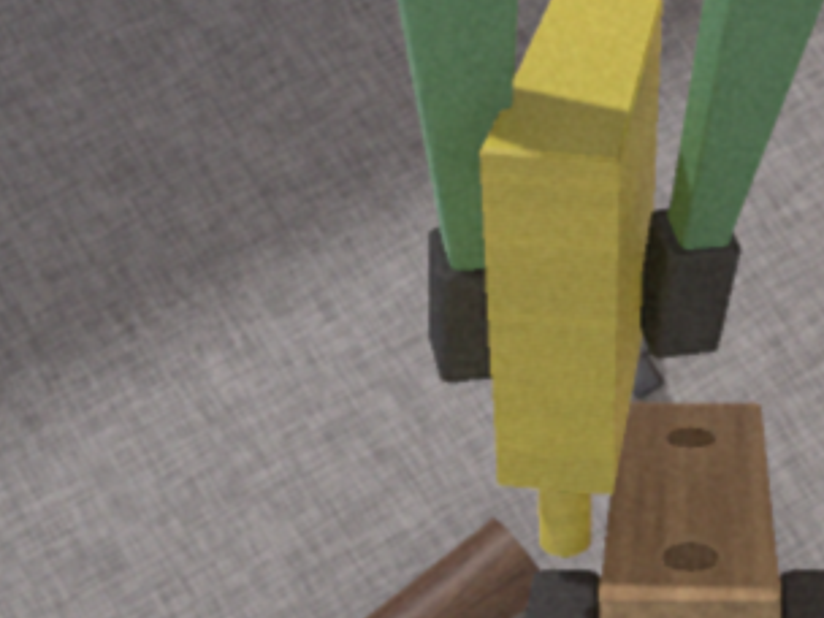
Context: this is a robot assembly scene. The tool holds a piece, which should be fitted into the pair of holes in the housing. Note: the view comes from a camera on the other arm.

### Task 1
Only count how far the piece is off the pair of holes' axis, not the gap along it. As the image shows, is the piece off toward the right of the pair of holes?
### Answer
No

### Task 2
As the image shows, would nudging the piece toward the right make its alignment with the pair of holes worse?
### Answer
No

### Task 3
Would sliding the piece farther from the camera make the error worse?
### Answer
Yes

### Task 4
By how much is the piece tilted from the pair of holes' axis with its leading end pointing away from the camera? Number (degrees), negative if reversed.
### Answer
8

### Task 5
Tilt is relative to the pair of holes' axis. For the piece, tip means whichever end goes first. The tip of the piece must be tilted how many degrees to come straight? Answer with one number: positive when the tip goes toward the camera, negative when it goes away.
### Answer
+8°

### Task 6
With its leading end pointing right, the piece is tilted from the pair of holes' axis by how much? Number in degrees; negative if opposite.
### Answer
-3

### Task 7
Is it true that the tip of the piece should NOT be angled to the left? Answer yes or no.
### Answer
yes

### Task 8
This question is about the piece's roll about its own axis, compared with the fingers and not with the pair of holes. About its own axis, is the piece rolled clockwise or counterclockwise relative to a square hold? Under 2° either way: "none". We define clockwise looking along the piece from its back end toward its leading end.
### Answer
Clockwise

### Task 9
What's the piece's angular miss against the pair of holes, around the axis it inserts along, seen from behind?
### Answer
4 degrees clockwise

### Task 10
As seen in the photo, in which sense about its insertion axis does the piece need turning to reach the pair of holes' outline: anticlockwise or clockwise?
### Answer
anticlockwise

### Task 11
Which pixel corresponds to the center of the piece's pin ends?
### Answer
[582, 468]

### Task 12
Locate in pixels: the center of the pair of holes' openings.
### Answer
[690, 488]

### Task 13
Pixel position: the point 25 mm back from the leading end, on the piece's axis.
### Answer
[582, 300]

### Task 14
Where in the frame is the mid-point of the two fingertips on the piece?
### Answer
[576, 344]

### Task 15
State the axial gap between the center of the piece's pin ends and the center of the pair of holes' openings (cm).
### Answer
0.26

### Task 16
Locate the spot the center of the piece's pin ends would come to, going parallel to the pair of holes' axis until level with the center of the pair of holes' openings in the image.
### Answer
[583, 485]

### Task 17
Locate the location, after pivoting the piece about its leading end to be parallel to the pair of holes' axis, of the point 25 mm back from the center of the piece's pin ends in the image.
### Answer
[573, 288]
